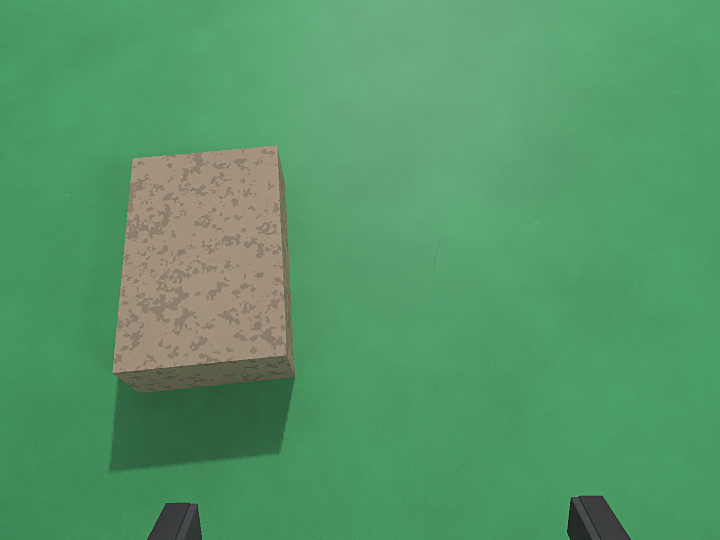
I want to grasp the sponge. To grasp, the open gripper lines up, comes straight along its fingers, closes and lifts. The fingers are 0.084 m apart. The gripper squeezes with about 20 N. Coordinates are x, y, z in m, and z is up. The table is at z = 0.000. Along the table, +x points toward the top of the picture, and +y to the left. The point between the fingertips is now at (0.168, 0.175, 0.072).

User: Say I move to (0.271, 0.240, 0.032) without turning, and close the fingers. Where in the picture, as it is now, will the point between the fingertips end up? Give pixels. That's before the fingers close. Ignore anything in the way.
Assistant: (199, 223)

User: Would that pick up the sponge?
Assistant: No.

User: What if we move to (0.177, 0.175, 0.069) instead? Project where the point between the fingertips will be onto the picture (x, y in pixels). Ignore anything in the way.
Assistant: (382, 477)
